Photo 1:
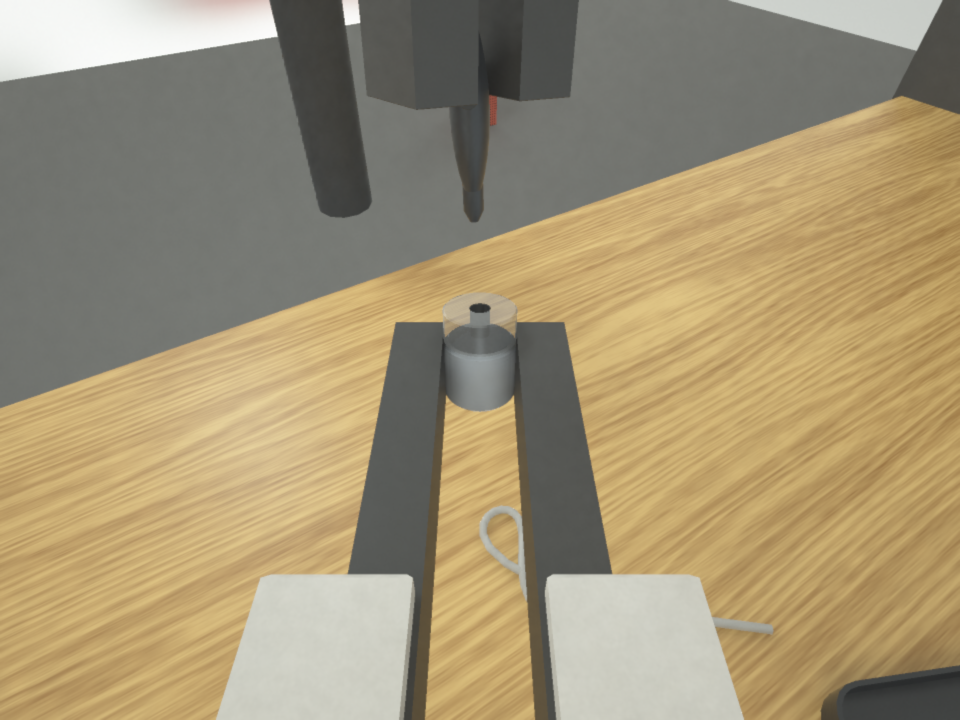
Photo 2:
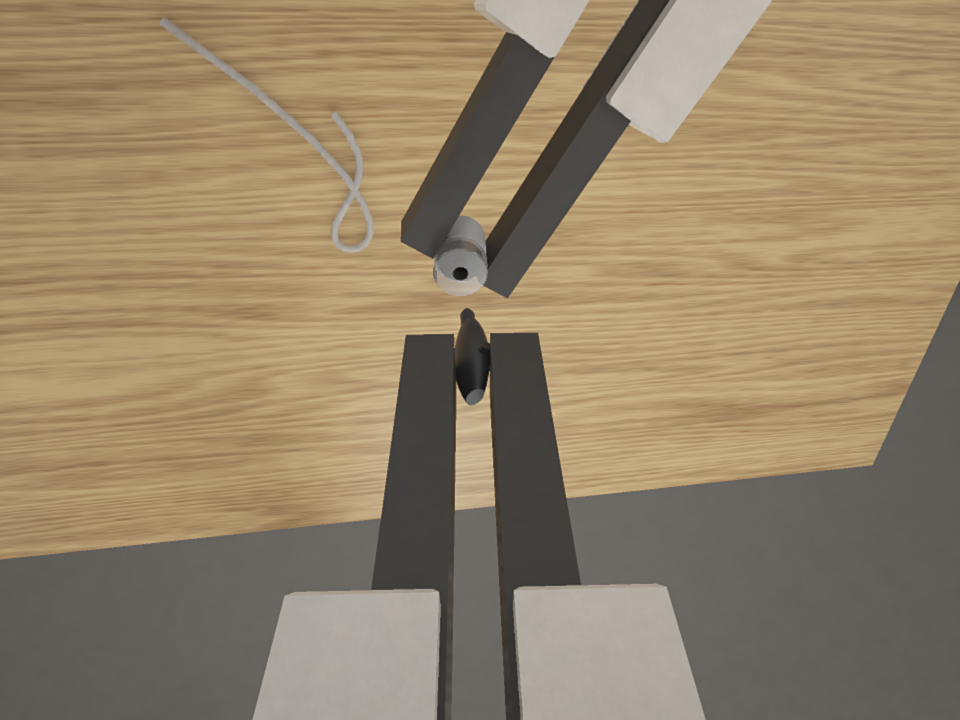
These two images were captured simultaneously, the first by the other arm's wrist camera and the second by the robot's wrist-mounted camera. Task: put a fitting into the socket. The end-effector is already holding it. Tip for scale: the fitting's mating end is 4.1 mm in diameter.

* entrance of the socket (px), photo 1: (479, 308)
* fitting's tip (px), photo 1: (474, 220)
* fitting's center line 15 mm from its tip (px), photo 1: (470, 143)
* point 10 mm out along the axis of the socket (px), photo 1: (479, 266)
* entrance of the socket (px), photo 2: (460, 273)
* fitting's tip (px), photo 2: (466, 310)
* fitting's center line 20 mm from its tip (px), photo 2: (471, 356)
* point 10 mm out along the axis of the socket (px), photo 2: (460, 291)
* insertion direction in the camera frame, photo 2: [-0.03, -0.65, 0.76]
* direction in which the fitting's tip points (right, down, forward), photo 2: [-0.07, -0.65, 0.76]
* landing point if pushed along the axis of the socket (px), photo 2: (466, 272)
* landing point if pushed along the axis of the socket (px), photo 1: (474, 311)
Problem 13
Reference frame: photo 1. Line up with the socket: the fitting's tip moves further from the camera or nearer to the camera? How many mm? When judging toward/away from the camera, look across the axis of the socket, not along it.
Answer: 1 mm further
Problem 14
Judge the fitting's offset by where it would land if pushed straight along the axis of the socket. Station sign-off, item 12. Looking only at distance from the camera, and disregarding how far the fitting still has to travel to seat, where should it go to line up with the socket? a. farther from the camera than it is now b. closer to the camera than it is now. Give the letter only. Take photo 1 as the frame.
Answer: a
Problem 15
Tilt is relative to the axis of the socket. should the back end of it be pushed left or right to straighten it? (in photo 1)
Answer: right
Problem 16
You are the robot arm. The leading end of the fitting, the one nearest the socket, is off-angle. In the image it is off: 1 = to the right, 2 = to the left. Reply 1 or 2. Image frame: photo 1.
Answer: 1
